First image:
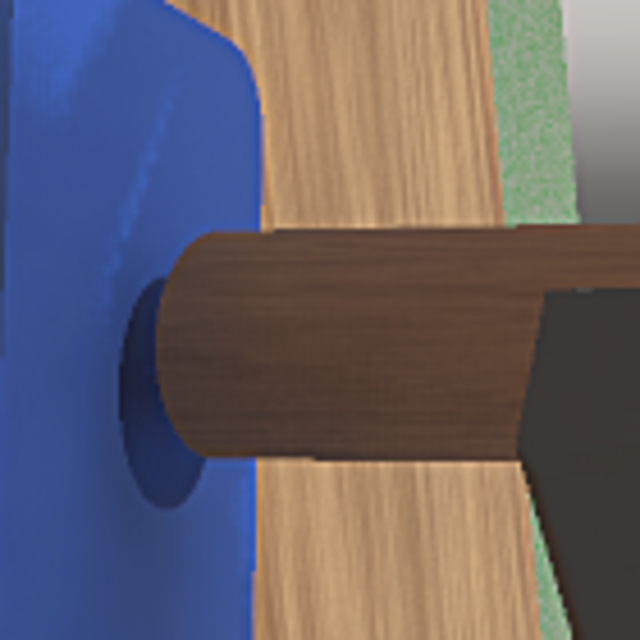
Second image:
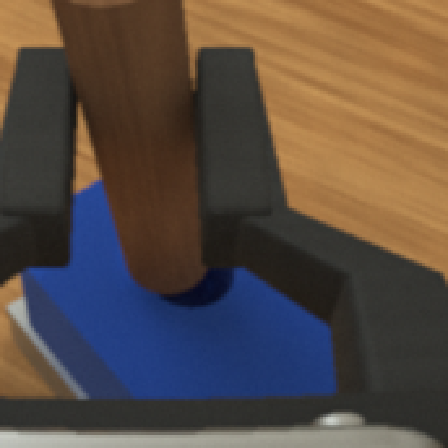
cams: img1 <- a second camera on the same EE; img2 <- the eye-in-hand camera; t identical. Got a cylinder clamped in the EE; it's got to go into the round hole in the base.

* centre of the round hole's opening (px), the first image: (169, 392)
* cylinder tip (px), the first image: (220, 345)
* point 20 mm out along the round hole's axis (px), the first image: (481, 385)
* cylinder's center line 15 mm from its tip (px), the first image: (446, 343)
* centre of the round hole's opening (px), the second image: (191, 269)
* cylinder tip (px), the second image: (167, 254)
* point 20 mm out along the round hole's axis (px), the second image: (197, 200)
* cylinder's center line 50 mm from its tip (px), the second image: (132, 76)
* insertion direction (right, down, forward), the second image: [0.00, 0.70, 0.72]
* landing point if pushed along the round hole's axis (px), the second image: (167, 268)
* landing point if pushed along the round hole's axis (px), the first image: (150, 346)
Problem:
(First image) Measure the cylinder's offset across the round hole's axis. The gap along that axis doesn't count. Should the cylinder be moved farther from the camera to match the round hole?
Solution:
Yes
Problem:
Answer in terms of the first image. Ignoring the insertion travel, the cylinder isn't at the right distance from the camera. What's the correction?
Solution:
Move it farther from the camera.
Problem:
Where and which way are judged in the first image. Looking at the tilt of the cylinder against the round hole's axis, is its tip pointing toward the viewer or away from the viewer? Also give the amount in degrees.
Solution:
away, 10 deg
